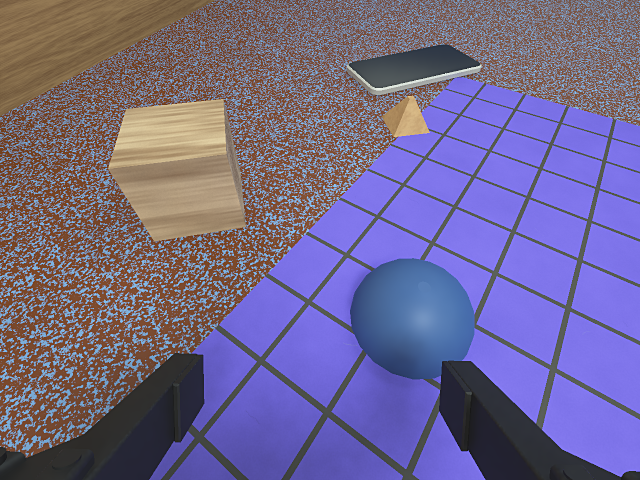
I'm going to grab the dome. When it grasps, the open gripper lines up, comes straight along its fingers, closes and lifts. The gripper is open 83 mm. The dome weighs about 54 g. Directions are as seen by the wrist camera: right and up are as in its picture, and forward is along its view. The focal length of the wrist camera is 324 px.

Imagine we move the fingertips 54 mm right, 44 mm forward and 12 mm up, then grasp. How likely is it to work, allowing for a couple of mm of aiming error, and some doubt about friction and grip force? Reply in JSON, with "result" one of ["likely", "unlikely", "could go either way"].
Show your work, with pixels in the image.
Open fingertips: (346, 315) and (517, 319)
Their height above the table: 32 mm
Way in: clear.
The fingers overlap it by 2 mm from their tips.
They meet a corner or a slope.
That's too steep for friction to hold.
Answer: {"result": "unlikely"}

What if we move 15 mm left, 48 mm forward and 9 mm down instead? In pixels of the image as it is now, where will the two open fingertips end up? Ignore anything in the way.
(208, 355) and (373, 359)

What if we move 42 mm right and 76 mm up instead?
(323, 164) and (560, 168)

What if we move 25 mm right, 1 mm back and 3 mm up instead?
(276, 370) and (513, 376)

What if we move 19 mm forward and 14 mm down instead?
(220, 393) and (422, 399)

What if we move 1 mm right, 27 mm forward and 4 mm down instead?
(229, 360) and (420, 366)

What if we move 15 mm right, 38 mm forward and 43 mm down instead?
(264, 436) and (441, 442)
